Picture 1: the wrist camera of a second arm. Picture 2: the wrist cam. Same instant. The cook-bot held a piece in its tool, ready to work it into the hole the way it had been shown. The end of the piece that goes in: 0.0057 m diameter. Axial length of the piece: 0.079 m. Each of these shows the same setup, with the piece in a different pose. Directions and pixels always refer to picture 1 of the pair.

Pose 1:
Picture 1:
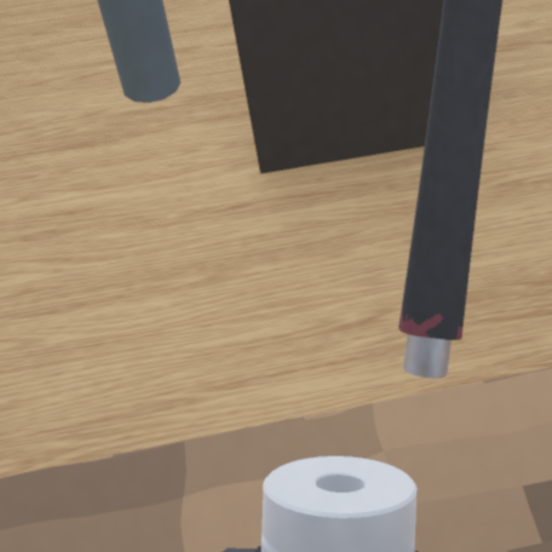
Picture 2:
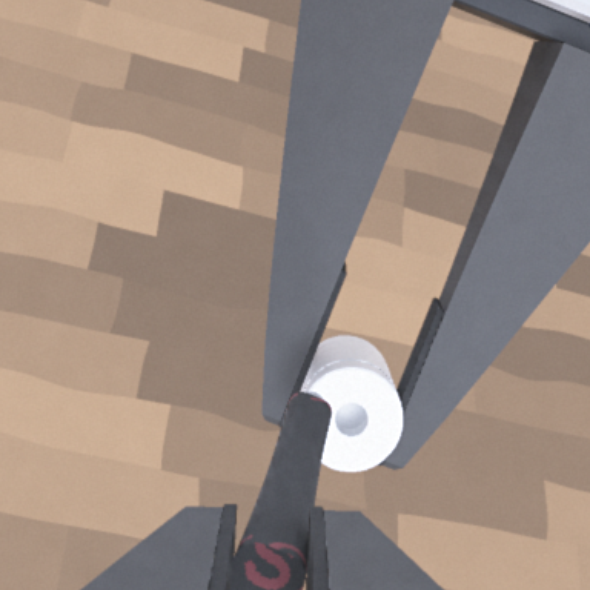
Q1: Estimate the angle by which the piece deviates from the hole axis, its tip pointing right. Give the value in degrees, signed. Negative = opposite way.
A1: -5
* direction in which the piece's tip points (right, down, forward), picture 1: [-0.12, 0.99, 0.04]
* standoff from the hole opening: 15.9 mm

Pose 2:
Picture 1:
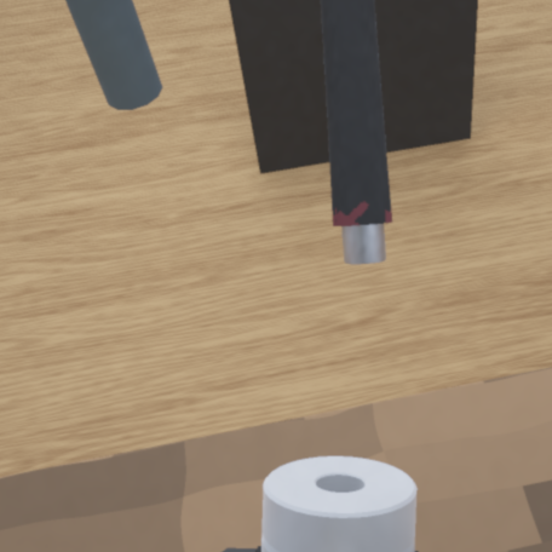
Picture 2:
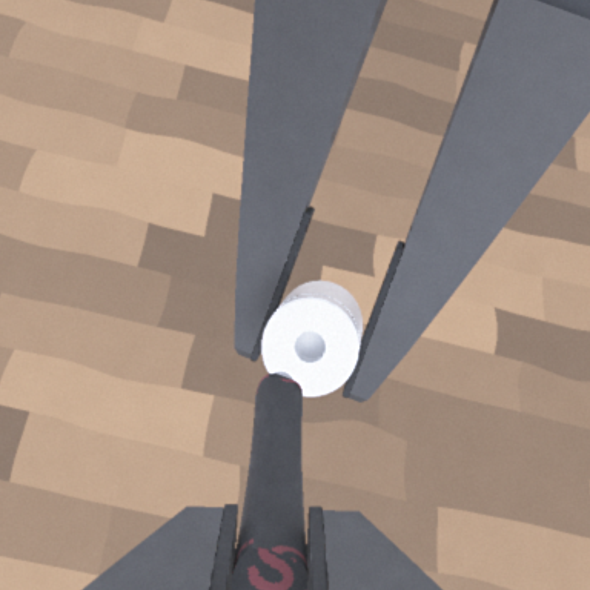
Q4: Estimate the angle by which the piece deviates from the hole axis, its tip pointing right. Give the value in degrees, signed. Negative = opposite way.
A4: 6
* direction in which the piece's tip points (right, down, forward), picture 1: [0.07, 1.00, 0.02]
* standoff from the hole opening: 29.0 mm

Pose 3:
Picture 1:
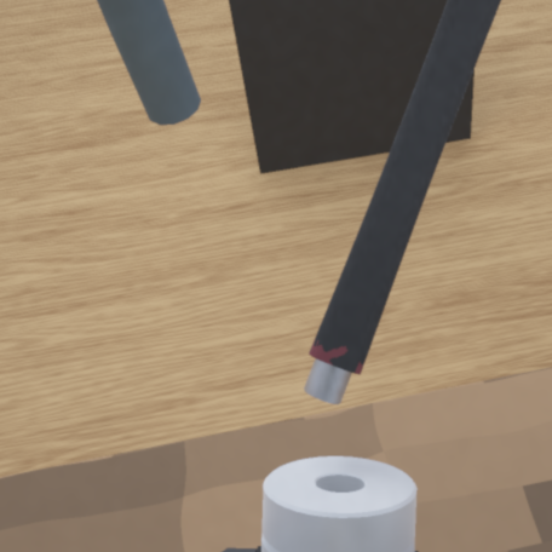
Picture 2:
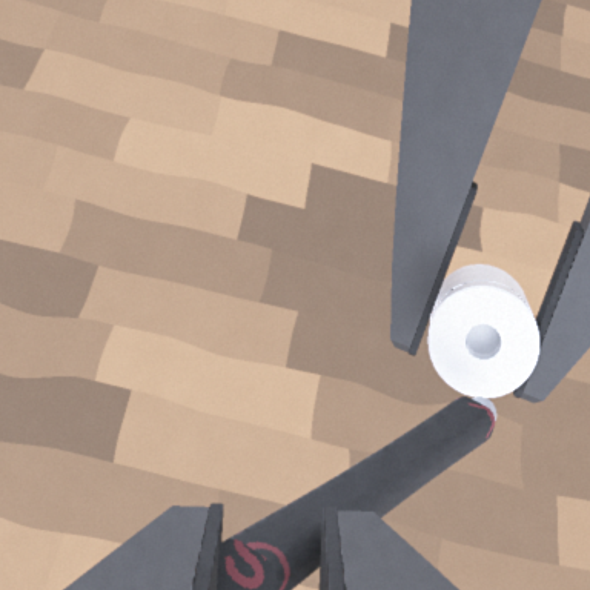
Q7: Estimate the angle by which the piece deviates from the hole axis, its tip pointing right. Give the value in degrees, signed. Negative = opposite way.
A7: -19
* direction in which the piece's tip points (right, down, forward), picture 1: [-0.36, 0.93, -0.07]
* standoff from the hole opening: 8.4 mm

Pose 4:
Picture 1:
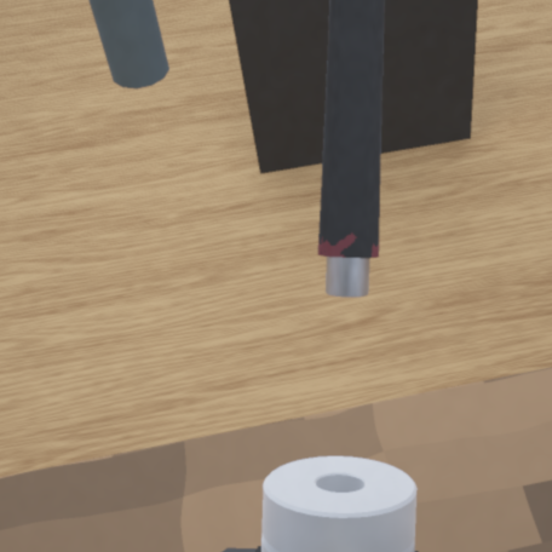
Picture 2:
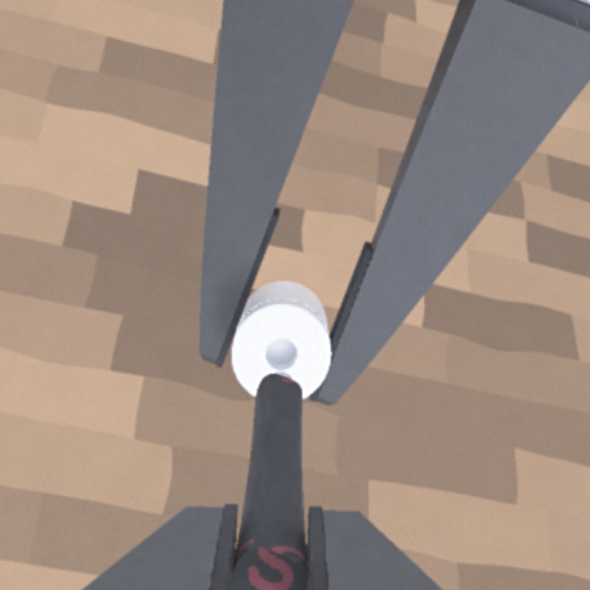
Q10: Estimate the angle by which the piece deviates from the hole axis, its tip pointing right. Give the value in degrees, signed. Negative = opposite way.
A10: 0
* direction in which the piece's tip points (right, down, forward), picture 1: [-0.04, 1.00, 0.03]
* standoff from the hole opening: 25.0 mm
